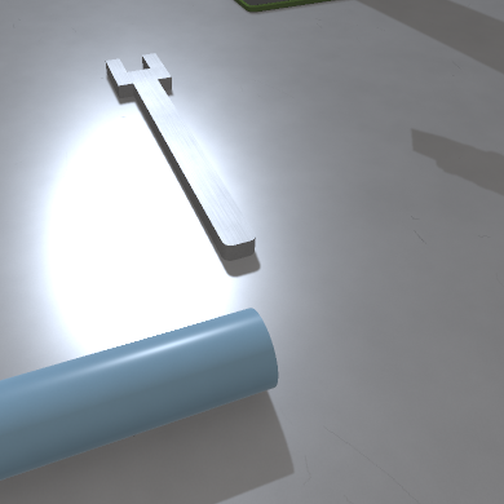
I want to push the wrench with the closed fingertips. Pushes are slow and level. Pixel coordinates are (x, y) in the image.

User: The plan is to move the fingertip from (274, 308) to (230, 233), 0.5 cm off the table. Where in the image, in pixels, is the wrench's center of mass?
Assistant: (169, 128)

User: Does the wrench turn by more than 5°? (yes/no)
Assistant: no
